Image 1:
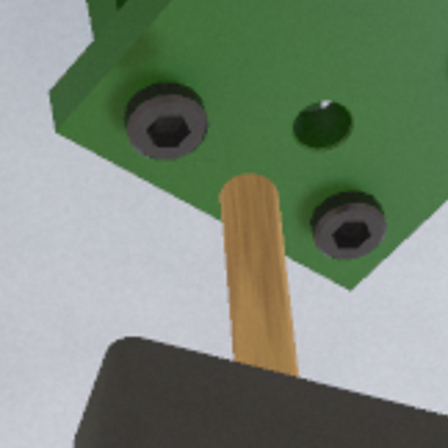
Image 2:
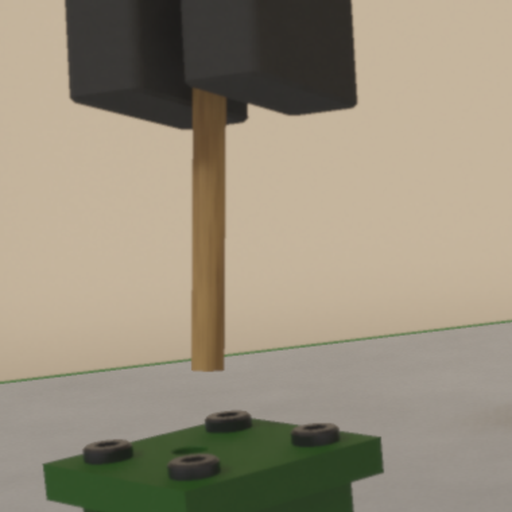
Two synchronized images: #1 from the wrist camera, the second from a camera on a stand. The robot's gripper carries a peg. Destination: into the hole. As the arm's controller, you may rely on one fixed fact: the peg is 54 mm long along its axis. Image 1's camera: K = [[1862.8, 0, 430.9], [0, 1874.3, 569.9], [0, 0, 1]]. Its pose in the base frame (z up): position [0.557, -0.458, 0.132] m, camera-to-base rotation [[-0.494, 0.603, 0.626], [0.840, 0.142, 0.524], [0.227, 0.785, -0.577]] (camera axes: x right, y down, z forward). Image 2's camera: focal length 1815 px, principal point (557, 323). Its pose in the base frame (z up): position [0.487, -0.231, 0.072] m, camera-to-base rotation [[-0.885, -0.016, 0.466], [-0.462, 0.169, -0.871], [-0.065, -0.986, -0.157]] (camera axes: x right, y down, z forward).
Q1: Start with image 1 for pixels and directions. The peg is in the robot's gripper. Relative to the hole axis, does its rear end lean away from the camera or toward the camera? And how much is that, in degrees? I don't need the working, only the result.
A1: toward, 6°
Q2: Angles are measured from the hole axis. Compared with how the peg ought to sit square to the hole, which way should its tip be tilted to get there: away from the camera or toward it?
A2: Toward it
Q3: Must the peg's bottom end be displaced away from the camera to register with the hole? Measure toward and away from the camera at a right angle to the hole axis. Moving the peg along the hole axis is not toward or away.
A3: yes
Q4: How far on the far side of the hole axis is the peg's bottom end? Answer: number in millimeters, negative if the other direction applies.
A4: -2.9
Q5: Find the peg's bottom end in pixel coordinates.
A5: (249, 197)
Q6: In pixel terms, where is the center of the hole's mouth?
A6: (322, 126)
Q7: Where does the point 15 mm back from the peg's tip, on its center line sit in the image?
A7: (263, 343)
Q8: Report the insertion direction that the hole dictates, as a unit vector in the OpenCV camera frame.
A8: [-0.23, -0.78, 0.58]
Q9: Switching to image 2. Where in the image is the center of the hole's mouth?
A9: (190, 450)
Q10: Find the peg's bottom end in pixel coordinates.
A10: (207, 370)
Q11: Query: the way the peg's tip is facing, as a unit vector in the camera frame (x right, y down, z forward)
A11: [-0.02, 1.00, 0.05]
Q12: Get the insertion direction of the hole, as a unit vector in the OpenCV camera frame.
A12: [0.06, 0.99, 0.16]
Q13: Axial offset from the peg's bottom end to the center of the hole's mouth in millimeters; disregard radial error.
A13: 8.4 mm
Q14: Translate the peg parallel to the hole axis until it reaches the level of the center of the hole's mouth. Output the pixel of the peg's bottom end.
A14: (214, 436)
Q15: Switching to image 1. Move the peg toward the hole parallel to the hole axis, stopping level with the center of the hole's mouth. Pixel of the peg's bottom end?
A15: (229, 119)
